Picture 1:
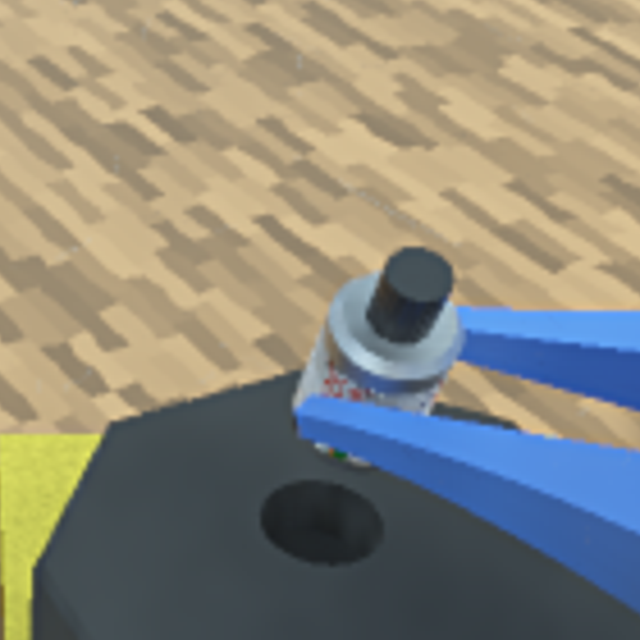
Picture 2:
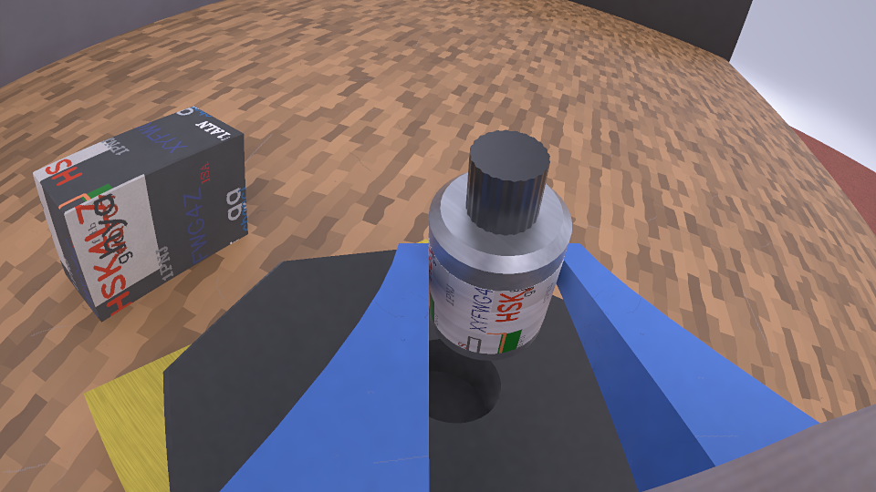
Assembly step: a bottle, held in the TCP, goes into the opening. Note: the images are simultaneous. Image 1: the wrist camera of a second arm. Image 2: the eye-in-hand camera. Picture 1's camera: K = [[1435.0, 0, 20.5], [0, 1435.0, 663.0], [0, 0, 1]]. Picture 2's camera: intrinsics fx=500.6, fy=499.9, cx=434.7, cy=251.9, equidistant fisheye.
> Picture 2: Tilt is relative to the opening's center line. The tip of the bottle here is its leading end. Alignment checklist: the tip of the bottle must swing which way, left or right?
left
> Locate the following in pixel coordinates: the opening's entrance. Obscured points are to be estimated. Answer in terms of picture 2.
(450, 378)
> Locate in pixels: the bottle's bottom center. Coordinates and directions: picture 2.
(485, 314)
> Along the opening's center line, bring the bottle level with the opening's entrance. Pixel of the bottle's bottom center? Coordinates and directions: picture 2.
(461, 378)
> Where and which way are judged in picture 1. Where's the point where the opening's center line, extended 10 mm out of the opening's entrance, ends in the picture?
(330, 487)
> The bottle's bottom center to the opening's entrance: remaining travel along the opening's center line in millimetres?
25 mm
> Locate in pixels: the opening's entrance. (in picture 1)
(321, 521)
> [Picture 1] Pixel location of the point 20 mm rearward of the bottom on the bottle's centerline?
(377, 365)
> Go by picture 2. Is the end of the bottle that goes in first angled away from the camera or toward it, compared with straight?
away
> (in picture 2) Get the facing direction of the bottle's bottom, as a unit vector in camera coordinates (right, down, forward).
[-0.01, 0.64, 0.77]
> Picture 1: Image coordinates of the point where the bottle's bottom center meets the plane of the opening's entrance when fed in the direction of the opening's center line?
(327, 514)
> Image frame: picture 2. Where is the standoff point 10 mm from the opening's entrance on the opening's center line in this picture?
(458, 355)
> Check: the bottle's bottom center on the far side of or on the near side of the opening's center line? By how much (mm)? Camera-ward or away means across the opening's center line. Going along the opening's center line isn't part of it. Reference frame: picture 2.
1 mm to the far side
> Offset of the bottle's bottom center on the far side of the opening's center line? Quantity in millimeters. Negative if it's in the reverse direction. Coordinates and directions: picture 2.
1
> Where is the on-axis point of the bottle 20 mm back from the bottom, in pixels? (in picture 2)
(494, 259)
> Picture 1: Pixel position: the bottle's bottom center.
(350, 426)
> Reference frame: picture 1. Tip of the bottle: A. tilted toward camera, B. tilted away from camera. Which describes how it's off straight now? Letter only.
B
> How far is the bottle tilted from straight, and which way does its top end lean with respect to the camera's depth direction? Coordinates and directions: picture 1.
13.6 degrees, top end toward the camera
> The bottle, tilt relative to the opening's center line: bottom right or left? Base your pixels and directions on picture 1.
left
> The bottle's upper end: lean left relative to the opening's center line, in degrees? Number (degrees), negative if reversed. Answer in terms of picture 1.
-6.3
